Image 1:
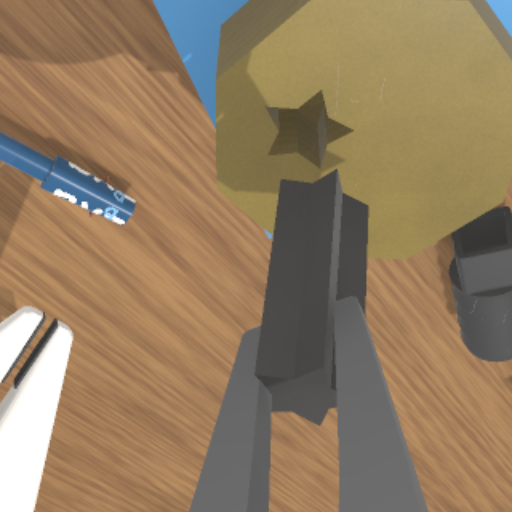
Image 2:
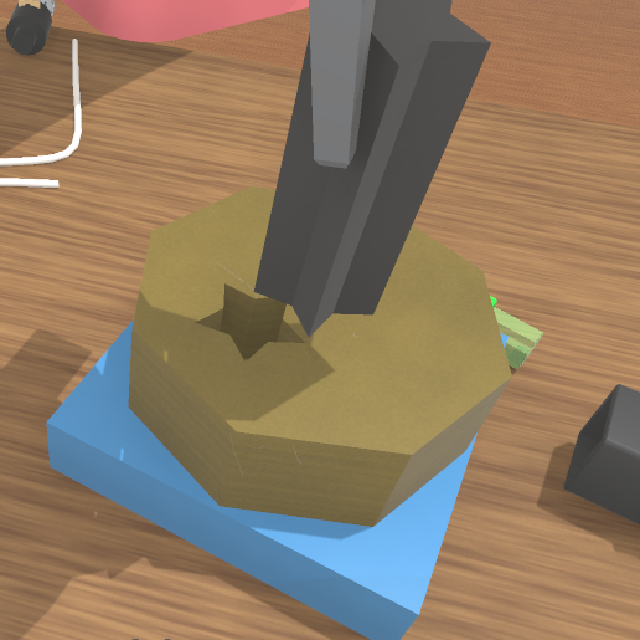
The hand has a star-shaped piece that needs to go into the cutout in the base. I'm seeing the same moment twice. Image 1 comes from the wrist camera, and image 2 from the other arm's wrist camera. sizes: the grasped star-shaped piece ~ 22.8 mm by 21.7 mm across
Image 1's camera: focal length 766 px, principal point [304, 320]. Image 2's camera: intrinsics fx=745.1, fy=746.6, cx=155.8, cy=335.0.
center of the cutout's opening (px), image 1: [305, 131]
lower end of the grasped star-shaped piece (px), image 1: [320, 202]
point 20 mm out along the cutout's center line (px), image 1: [308, 181]
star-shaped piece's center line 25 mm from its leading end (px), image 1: [313, 279]
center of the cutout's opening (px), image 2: [251, 320]
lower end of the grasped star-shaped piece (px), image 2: [314, 288]
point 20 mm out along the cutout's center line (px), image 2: [267, 247]
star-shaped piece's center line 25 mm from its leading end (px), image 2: [345, 191]
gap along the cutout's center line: 15.0 mm
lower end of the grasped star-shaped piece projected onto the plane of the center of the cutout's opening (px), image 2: [299, 341]
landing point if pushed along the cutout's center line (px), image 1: [317, 165]

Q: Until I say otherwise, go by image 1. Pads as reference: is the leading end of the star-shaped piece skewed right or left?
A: right

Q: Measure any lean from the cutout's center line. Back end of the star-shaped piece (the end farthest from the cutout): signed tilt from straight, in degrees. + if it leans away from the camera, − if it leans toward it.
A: 4°

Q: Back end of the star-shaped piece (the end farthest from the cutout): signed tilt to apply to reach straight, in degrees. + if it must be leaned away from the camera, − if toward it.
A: -4°

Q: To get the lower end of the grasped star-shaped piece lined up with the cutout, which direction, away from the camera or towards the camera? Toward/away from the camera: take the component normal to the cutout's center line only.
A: towards

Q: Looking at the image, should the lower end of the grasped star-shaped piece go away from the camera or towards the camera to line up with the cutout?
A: towards

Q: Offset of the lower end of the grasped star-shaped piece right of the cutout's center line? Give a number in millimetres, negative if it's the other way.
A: 2.6

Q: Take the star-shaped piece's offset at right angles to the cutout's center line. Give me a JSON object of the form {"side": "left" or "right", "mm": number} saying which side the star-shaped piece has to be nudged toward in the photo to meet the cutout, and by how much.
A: {"side": "left", "mm": 2.6}

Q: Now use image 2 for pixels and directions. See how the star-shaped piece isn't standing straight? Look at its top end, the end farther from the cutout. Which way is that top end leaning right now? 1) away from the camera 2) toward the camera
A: 2

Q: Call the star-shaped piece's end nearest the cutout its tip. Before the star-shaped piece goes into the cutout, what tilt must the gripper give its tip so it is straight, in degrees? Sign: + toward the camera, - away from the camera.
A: +7°
